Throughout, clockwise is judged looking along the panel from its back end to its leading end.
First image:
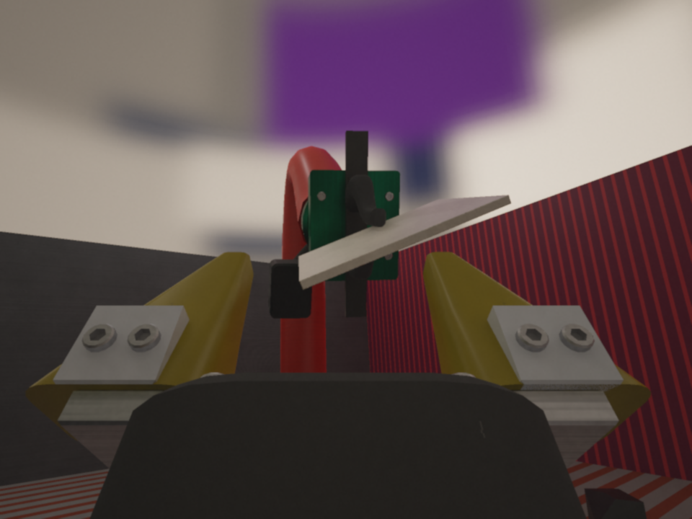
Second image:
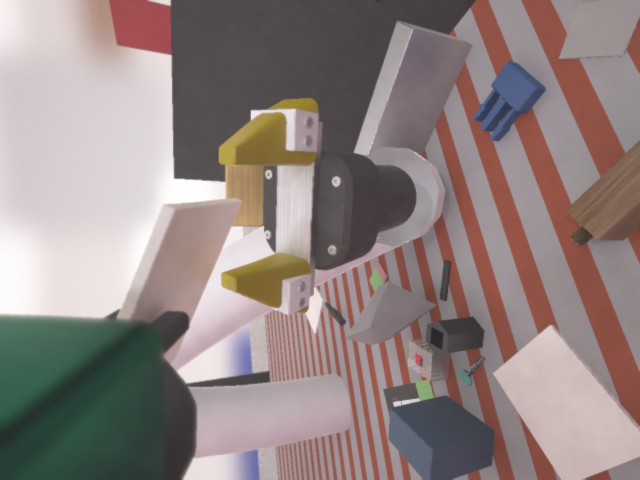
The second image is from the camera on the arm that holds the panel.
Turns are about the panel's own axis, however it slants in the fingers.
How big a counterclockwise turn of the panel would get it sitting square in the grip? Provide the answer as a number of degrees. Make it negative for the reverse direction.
21.8
